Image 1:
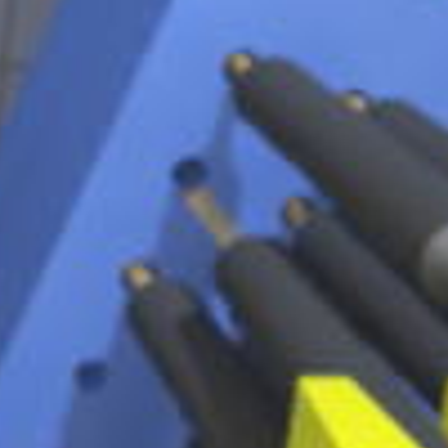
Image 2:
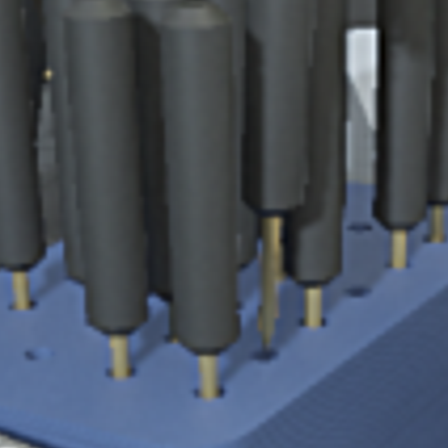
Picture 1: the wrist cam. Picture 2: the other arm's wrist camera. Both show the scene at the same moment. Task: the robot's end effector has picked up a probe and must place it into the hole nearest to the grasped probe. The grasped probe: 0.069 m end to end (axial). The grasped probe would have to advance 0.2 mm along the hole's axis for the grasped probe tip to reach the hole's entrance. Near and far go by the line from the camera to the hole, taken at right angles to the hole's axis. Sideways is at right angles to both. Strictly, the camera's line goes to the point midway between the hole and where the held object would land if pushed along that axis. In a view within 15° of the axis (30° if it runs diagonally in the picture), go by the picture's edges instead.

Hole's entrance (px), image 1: (189, 174)
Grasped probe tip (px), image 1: (188, 185)
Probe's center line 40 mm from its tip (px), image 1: (311, 347)
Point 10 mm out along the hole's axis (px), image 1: (219, 208)
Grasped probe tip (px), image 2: (265, 350)
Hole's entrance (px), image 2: (264, 355)
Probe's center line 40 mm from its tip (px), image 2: (277, 86)
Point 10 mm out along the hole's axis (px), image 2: (262, 292)
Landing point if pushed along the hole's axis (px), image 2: (265, 351)
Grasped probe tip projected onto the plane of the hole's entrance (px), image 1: (188, 185)
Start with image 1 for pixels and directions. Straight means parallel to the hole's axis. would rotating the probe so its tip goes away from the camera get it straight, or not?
no
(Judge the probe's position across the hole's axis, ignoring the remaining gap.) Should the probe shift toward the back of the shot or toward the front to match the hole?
Toward the front
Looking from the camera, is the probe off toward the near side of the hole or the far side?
Far side
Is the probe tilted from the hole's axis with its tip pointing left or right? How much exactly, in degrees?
Right, 2°
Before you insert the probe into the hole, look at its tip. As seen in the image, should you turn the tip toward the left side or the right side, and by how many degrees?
The left side, 2 degrees
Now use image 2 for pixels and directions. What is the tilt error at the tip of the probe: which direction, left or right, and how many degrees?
Left, 3°
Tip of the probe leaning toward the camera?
No
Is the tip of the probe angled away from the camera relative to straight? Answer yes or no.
yes
